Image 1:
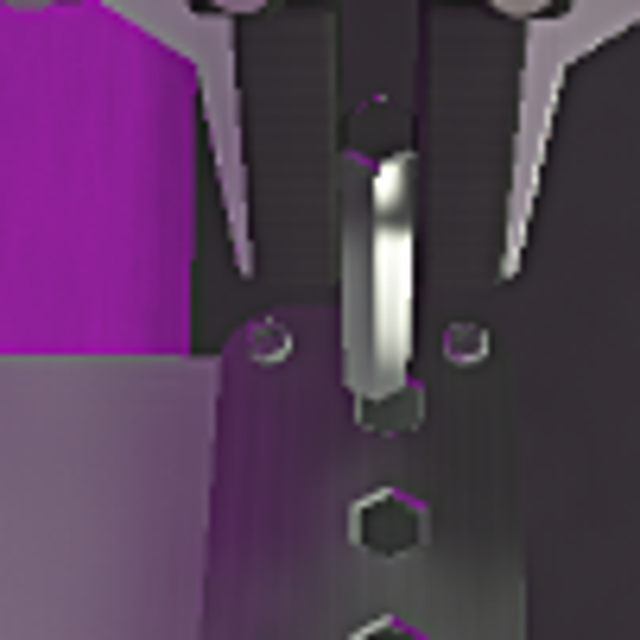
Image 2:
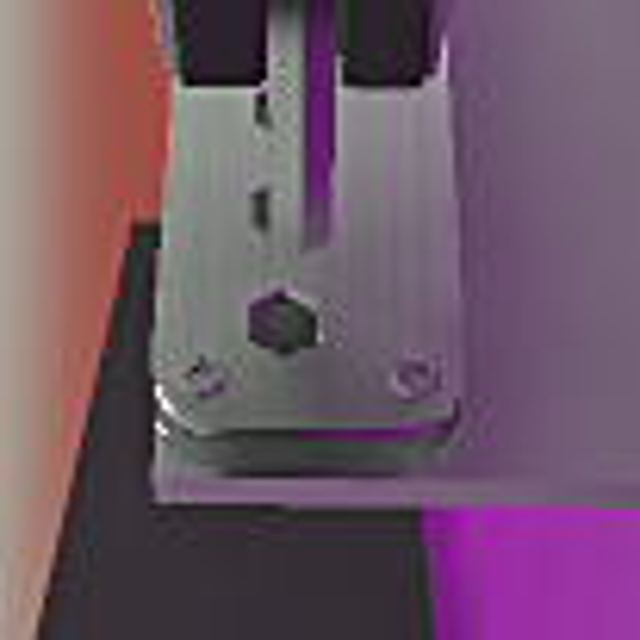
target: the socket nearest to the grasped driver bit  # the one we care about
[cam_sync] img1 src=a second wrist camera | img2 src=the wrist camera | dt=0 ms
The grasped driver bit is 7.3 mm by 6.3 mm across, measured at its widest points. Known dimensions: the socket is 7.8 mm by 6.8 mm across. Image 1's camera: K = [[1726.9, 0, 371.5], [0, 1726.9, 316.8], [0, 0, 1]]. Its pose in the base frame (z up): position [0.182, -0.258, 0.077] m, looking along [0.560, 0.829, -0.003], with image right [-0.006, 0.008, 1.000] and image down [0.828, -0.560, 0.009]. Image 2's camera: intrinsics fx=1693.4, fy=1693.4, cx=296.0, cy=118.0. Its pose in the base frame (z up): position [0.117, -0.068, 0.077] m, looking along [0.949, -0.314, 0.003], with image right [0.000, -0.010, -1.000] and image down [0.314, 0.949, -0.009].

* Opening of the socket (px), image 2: [284, 322]
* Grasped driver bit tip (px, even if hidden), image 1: [375, 371]

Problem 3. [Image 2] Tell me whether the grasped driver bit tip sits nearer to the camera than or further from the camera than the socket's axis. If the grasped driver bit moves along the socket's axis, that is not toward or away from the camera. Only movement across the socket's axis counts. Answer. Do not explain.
Further

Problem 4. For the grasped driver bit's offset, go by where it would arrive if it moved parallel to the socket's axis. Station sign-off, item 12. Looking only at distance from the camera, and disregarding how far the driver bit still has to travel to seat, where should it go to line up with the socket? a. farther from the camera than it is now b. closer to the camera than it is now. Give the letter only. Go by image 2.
b
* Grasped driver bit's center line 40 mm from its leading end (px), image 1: [378, 162]

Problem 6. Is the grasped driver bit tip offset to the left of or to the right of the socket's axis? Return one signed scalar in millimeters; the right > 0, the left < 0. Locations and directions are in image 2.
2
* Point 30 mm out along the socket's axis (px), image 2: [284, 148]
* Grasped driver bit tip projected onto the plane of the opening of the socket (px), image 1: [374, 430]
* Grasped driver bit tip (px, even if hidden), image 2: [301, 231]

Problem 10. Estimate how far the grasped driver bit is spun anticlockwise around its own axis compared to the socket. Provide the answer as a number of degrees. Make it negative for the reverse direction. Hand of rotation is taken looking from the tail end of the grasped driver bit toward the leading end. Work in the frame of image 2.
0
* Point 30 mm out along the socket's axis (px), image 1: [393, 240]
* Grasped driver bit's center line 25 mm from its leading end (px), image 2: [302, 50]
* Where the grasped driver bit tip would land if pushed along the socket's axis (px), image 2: [300, 295]

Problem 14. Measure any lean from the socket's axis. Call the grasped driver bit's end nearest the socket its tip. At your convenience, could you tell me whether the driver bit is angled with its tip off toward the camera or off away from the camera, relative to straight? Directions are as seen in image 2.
Toward

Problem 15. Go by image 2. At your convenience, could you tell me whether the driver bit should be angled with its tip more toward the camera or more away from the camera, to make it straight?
Away
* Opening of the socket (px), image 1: [390, 403]
